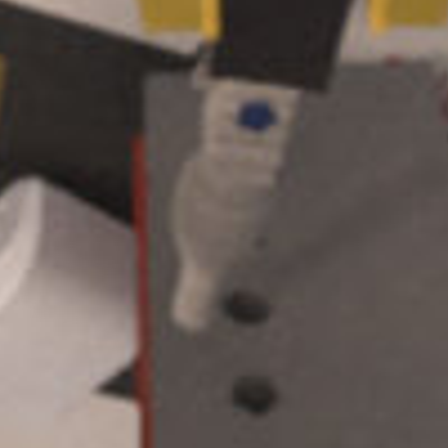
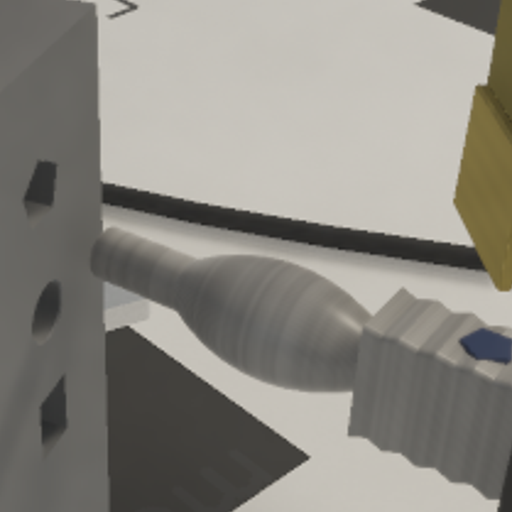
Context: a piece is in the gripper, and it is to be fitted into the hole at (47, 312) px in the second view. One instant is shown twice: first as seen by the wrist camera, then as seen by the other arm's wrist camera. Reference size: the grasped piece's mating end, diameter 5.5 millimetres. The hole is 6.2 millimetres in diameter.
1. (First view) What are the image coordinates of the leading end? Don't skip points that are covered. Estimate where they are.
(194, 315)
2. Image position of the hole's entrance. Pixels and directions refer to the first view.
(249, 305)
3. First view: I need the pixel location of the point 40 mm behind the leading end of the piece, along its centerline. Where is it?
(257, 70)
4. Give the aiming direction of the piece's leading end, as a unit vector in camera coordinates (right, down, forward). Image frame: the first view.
[-0.20, 0.79, 0.58]
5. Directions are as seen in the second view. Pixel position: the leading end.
(105, 251)
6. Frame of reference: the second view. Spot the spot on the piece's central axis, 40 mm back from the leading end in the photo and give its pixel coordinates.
(489, 409)
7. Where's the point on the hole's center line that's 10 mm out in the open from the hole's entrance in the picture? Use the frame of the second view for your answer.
(141, 338)
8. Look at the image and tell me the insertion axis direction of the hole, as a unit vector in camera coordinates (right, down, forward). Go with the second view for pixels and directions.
[-0.90, -0.24, 0.37]
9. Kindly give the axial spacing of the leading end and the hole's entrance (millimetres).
3 mm
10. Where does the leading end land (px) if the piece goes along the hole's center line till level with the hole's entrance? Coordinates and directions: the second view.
(77, 244)
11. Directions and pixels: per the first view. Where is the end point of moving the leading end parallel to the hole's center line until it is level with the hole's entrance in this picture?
(196, 331)
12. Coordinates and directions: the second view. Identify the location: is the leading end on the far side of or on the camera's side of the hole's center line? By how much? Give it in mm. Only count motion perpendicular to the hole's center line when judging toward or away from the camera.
Far side, 3 mm
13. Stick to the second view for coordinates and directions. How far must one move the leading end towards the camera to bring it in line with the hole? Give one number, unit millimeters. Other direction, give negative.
3
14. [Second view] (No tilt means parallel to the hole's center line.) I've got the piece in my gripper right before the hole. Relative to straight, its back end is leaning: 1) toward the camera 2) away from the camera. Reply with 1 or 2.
1
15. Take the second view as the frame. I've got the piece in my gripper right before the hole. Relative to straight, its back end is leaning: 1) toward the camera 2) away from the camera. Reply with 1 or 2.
1
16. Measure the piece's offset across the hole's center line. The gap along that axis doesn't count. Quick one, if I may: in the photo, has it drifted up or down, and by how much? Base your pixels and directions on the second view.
Up, 7 mm
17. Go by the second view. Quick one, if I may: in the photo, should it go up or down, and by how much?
Down, 7 mm
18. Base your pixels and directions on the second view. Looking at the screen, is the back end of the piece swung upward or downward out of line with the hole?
downward
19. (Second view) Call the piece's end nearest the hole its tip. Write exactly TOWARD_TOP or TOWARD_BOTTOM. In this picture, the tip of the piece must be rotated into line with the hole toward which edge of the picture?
TOWARD_BOTTOM
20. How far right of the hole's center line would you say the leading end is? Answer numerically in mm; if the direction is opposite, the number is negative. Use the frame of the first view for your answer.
-7
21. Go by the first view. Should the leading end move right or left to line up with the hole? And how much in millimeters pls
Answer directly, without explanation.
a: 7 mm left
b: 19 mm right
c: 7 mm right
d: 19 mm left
c
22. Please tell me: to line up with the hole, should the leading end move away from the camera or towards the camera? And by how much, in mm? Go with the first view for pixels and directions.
Away, 4 mm
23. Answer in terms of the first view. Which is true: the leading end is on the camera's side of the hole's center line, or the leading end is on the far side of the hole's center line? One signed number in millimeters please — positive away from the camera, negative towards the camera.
-4
